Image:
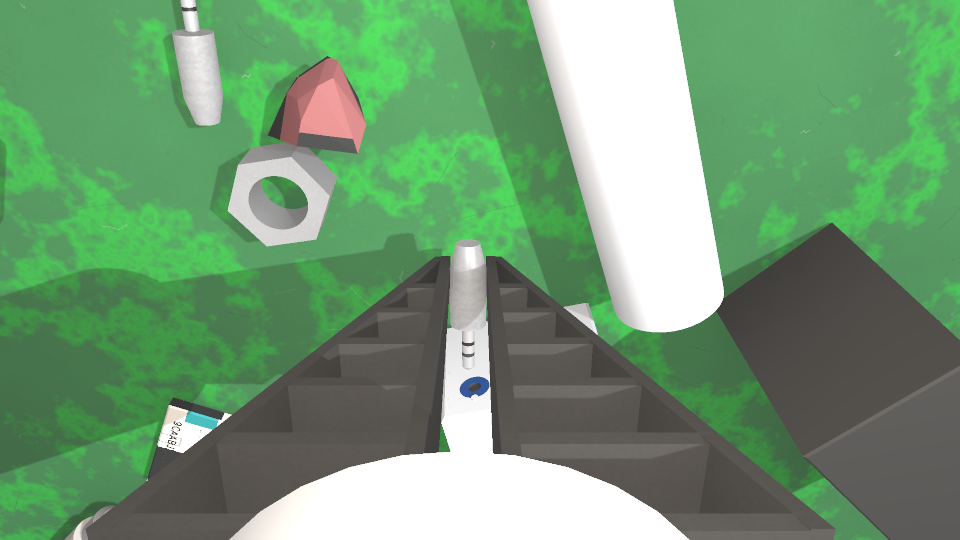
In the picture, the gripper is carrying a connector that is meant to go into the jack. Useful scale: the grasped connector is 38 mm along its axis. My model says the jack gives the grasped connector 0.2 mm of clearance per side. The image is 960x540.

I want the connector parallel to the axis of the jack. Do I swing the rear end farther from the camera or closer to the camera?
closer
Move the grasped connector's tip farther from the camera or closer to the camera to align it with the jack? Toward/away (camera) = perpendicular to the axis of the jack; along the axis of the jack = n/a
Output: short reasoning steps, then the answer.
Tip at (468, 367), jack at (474, 387)
Gap along the axis ≈ 6.7 mm
Pushed straight in, it lands at (473, 384)
Its miss has a component of 2.5 px farther from the camera
Scale that way ≈ 2.23 px/mm
Offset = 2.5 / 2.23 = 1.1 mm
Answer: closer
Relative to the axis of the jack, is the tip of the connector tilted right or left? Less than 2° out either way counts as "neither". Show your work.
Tip at (468, 367)
30 mm back along its center line: (468, 270)
If it were straight, that would be at (444, 280)
The difference has a component of 26.2 px right
At about 3.73 px/mm, that's 26.2 / 3.73 = 7.0 mm
Its rear end leans asin(7.0 / 30) = 13° that way, so its tip points left
Answer: left
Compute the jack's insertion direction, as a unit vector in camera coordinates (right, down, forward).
[0.21, 0.84, 0.50]
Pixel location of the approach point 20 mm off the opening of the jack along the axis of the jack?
(459, 332)
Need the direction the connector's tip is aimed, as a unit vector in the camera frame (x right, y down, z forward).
[0.00, 0.94, 0.35]
